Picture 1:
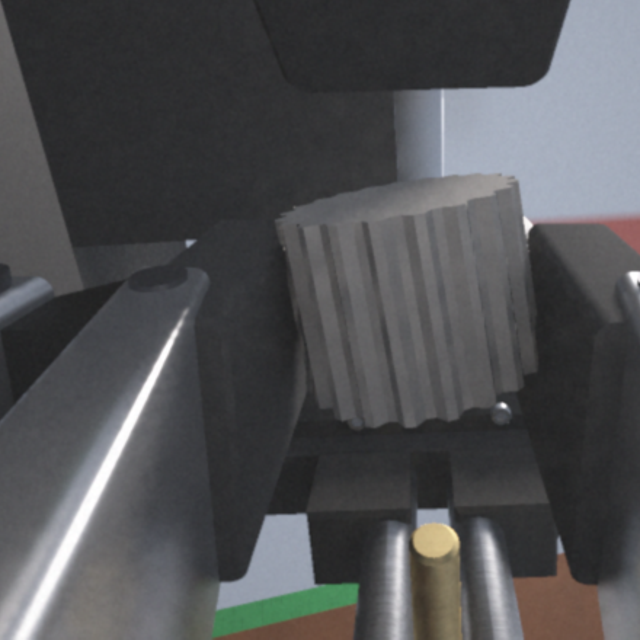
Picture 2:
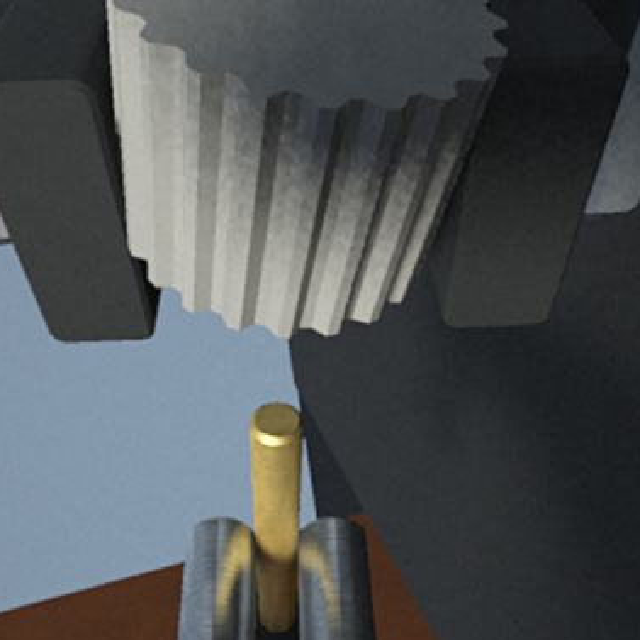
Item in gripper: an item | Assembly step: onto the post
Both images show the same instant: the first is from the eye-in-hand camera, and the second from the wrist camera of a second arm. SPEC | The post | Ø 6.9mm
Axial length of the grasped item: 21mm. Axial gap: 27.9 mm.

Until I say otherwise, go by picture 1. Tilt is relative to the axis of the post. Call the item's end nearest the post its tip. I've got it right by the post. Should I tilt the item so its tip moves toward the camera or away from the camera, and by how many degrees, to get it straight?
Tip away from the camera, 4.2°

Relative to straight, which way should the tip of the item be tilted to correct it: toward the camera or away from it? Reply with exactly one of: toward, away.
away

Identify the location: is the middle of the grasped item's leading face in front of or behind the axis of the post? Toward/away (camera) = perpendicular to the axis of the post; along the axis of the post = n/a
in front

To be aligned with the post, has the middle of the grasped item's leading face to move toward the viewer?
no
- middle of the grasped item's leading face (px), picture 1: (425, 359)
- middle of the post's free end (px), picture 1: (433, 539)
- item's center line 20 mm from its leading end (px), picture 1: (397, 201)
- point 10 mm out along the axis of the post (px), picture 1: (431, 476)
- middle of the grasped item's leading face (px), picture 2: (277, 224)
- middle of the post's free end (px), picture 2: (276, 420)
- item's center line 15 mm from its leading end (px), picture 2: (301, 69)
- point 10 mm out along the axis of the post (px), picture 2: (276, 365)
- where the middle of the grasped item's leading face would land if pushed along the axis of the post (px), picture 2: (277, 410)
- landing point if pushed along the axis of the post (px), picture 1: (433, 548)
